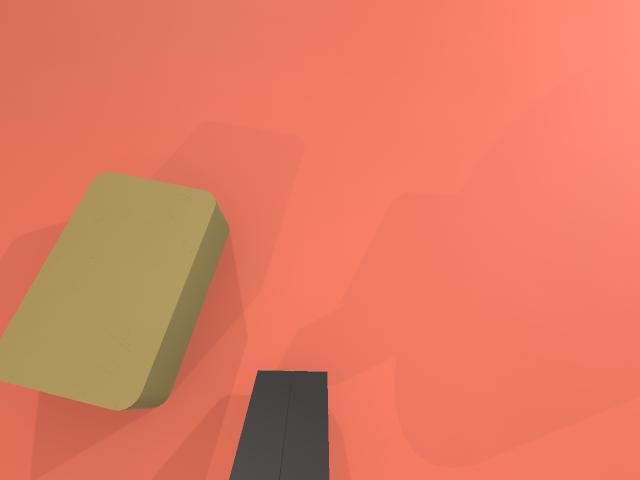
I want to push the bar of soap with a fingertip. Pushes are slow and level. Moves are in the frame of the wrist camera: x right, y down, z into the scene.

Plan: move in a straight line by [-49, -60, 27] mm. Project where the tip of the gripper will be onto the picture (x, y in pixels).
[195, 233]

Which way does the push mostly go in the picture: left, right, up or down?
up

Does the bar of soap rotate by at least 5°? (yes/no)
yes

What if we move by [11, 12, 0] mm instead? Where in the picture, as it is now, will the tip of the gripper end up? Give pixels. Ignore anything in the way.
[319, 411]
